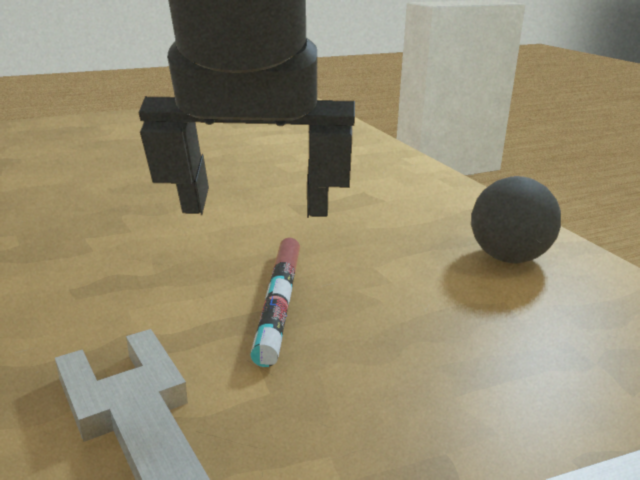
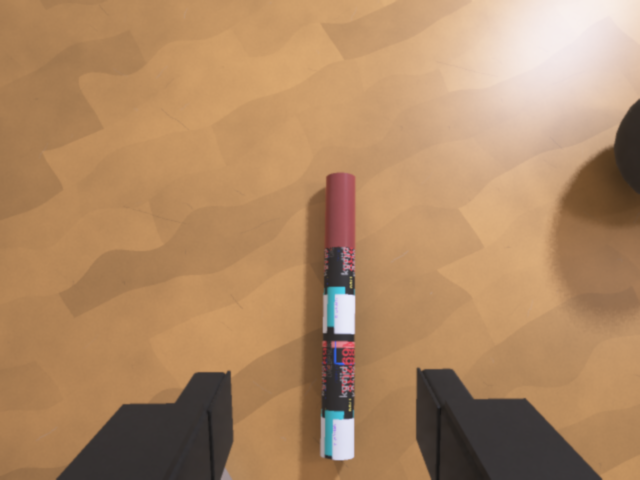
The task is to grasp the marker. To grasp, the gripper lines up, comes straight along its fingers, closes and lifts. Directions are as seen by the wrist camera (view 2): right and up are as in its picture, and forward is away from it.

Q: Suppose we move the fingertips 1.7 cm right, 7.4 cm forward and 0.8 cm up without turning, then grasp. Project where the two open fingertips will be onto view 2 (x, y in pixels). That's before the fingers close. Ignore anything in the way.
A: (298, 333) and (419, 331)

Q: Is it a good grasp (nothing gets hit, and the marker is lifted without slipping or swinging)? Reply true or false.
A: false

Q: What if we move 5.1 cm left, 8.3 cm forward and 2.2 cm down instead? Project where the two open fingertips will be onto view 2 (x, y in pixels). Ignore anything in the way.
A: (162, 387) and (278, 386)

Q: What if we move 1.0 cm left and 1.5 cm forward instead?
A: (212, 390) and (378, 387)

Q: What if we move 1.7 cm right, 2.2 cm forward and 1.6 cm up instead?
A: (289, 339) and (448, 336)

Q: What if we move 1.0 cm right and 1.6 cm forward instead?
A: (268, 389) and (433, 387)
